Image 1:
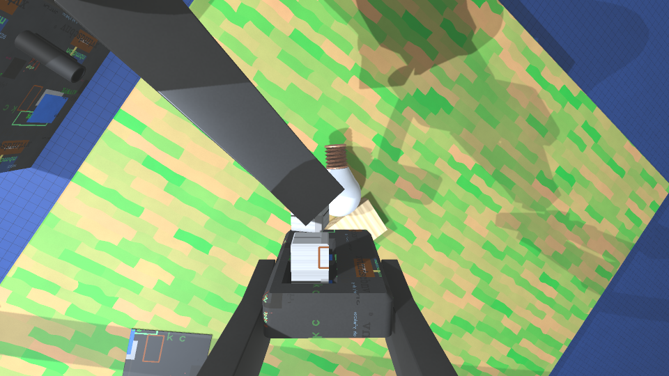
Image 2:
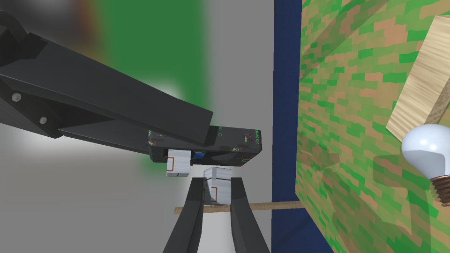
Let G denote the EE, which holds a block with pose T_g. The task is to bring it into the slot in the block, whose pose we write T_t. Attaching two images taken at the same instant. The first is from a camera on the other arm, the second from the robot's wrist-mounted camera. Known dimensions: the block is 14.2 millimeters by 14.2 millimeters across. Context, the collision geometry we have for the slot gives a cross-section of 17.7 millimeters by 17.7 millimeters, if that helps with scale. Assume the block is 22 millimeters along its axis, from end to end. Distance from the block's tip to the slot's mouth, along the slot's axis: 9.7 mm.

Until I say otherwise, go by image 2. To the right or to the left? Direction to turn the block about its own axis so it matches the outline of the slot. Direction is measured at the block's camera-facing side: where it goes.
Left
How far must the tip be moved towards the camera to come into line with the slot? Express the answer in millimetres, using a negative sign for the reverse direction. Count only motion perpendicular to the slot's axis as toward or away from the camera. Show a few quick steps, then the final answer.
Image 2: tip at [217, 169], slot at [218, 156]
Image 1: tip at [310, 227], slot at [313, 246]
Let g be the gap along the axis, d the offset away from image 2's camera, and s the offset to the right in image 2
s ≈ -0.6 mm
In image 2 it looks 9.0 mm out along the axis: 0.97 g + 0.26 d = 9.0
In image 1 it looks -1.4 mm across the axis (right is positive): 0.99 d - 0.17 s = -1.4
Solving: g = 9.7 mm, d = -1.5 mm
Answer: -1.5
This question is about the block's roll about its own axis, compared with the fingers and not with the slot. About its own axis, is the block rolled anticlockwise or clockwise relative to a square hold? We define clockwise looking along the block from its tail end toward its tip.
Clockwise
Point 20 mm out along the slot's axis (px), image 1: [313, 205]
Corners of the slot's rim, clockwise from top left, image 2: [208, 152], [234, 153], [227, 160], [204, 158]
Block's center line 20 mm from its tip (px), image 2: [216, 200]
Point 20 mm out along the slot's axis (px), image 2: [218, 185]
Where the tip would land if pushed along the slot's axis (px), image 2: [217, 155]
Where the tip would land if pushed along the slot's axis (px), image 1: [310, 246]
